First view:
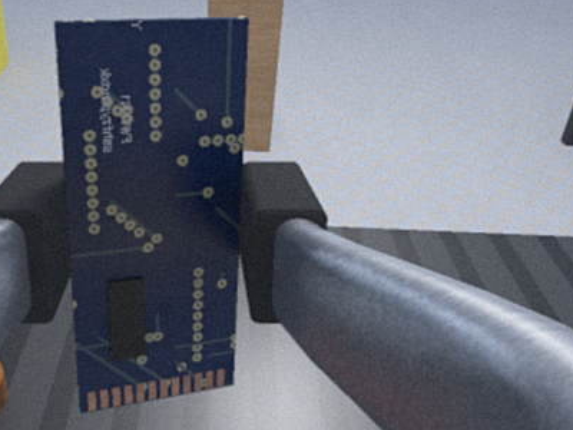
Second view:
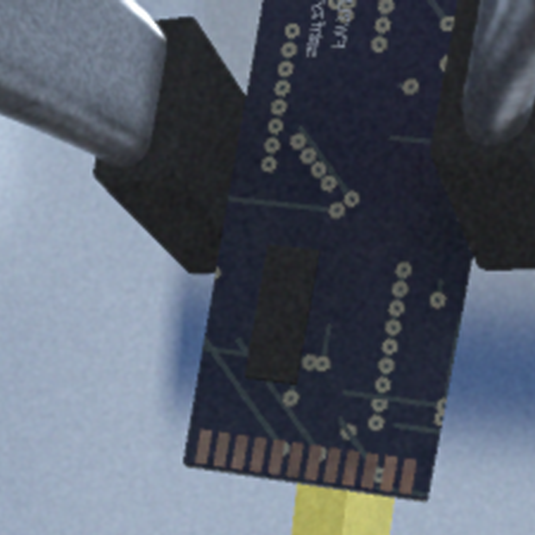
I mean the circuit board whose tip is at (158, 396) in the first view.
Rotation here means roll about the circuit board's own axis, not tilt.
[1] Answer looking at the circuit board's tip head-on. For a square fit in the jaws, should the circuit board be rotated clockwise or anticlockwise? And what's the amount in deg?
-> Anticlockwise, 16.4 degrees
